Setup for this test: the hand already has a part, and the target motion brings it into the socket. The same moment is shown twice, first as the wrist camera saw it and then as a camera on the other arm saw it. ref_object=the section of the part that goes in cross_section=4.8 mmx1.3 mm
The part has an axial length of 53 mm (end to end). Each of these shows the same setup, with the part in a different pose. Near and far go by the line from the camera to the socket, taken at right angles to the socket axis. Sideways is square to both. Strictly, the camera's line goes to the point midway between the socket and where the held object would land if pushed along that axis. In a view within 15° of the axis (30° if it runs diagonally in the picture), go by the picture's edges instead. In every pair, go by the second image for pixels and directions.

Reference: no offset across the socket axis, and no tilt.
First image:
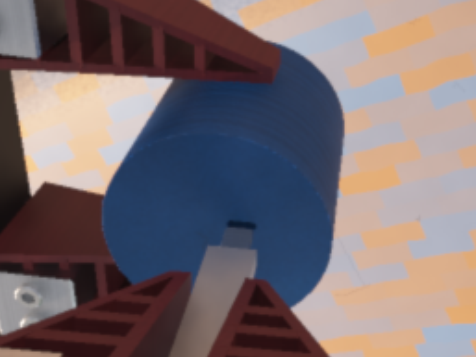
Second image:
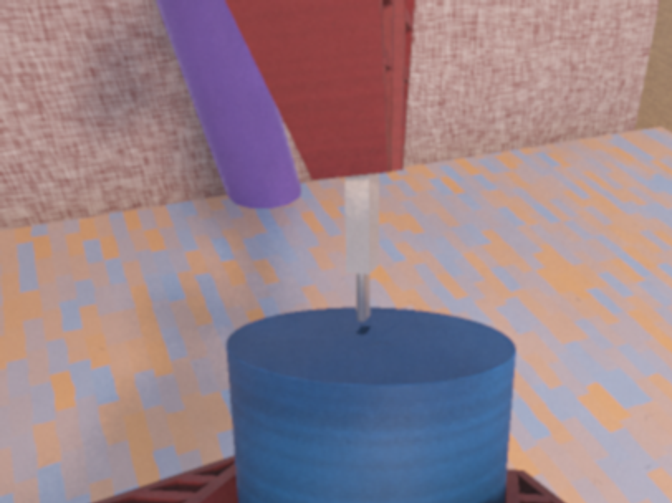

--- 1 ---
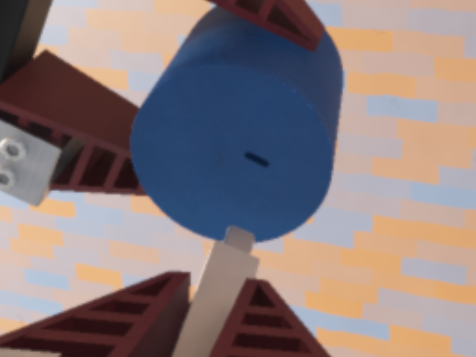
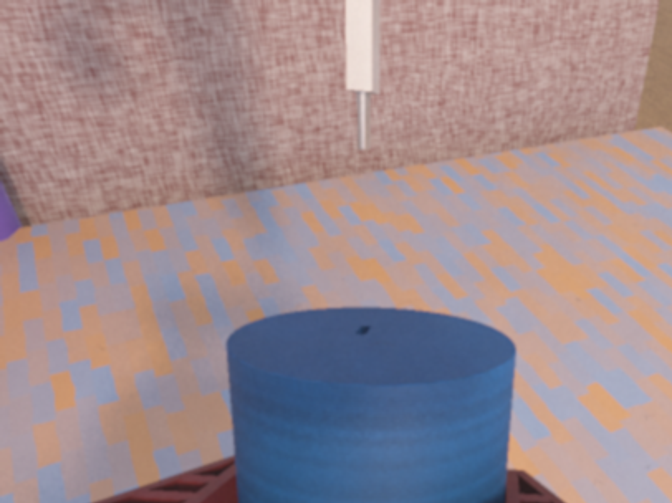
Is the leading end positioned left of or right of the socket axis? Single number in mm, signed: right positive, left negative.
0.2
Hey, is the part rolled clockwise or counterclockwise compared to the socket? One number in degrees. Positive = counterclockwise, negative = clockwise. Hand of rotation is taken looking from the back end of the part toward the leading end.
3
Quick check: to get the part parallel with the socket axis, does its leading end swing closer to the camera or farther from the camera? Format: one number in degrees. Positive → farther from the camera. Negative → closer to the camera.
-1
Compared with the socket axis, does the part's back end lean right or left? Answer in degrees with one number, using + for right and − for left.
0
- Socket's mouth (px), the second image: (363, 330)

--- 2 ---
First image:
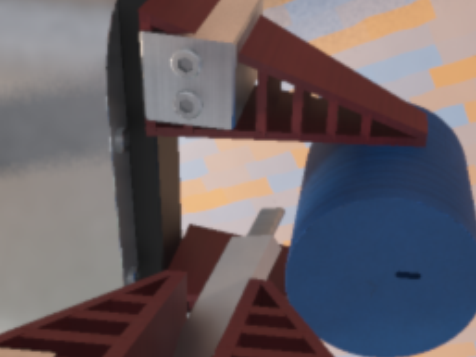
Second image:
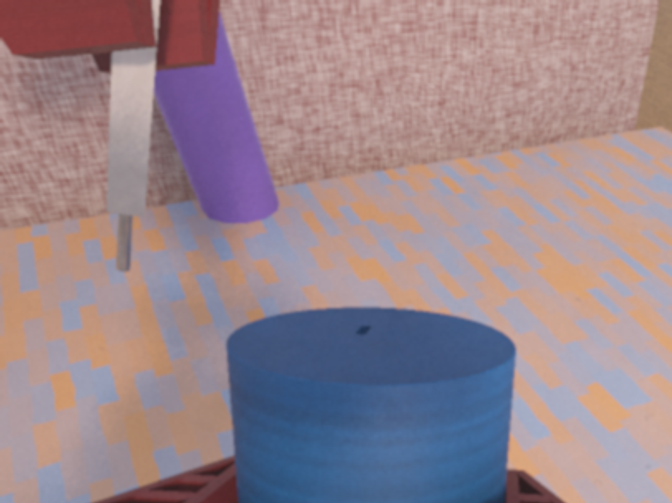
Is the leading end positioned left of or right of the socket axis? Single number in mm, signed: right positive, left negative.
-26.7
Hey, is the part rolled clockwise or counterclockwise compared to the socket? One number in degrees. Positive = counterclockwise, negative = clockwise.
25
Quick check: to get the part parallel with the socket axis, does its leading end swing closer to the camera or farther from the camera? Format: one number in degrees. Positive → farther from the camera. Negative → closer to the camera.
-19
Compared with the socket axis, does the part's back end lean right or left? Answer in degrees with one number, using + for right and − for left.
11
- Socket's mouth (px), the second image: (363, 330)
